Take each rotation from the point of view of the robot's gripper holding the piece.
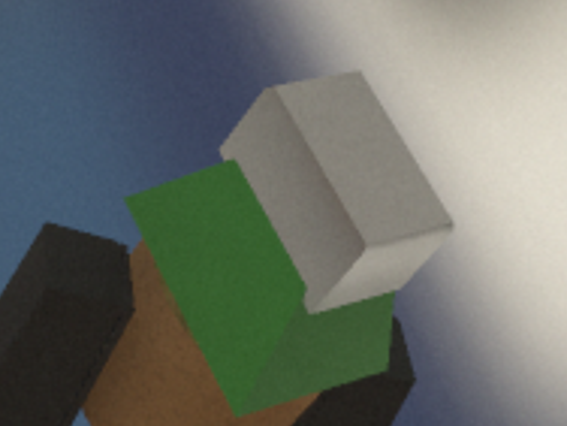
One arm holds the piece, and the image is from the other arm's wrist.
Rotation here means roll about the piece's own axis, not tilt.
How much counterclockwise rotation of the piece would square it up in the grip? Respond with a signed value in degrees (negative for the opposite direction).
+29
